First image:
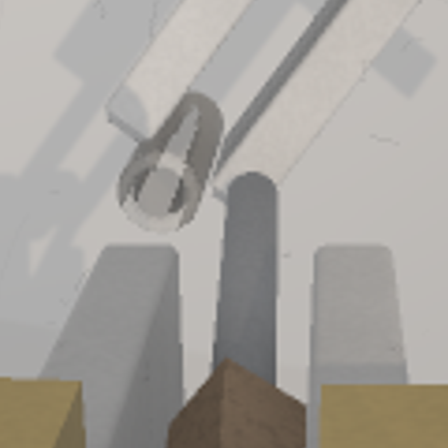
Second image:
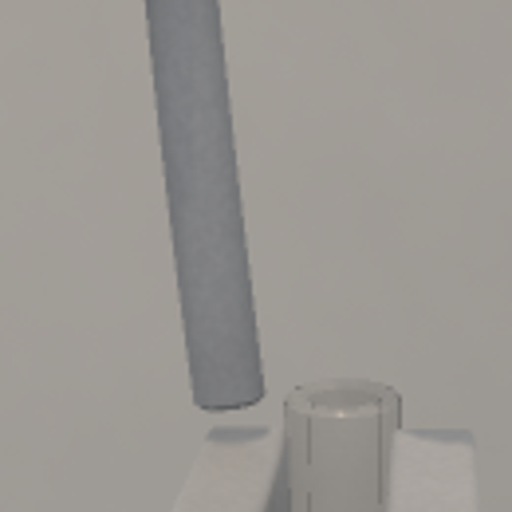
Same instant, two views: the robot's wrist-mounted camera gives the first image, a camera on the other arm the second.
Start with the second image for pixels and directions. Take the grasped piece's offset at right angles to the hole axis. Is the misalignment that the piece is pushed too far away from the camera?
No
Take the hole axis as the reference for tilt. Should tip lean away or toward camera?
away
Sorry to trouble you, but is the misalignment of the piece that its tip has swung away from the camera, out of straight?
No
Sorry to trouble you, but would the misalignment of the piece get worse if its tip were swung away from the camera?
No
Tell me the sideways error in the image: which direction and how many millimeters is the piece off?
Left, 9 mm
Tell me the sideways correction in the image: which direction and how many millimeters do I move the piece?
Right, 9 mm
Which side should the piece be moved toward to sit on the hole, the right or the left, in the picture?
right
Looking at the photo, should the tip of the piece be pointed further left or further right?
It should be pointed further left.
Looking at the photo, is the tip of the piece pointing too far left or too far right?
It's pointing too far right.
